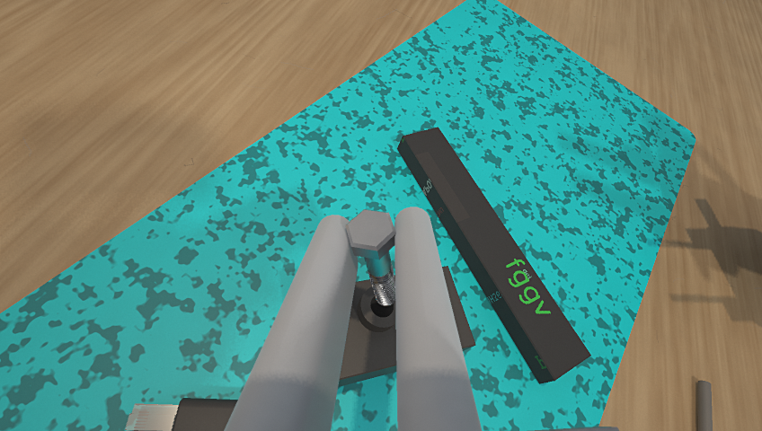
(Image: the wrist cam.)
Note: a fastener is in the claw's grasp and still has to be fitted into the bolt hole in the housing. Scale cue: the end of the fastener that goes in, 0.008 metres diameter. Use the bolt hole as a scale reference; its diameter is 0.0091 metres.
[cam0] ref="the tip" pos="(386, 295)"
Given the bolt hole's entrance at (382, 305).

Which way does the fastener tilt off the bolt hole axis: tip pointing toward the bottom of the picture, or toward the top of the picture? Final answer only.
Down
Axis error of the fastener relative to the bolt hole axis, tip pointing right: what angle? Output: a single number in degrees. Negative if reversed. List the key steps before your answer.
Tip at (386, 295)
30 mm back along its center line: (376, 253)
If it were straight, that would be at (412, 264)
The difference has a component of 34.2 px left
At about 3.29 px/mm, that's 34.2 / 3.29 = 10.4 mm
Its back end leans asin(10.4 / 30) = 20° that way, so its tip points right
=> 20
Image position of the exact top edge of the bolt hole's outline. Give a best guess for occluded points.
(382, 293)
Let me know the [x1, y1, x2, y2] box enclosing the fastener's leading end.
[376, 286, 397, 306]
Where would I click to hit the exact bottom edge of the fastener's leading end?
(386, 306)
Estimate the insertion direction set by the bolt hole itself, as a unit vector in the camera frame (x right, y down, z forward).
[-0.24, 0.48, 0.84]
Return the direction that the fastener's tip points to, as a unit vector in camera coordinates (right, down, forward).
[0.11, 0.58, 0.80]
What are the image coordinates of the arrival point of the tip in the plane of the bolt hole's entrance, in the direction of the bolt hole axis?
(380, 303)
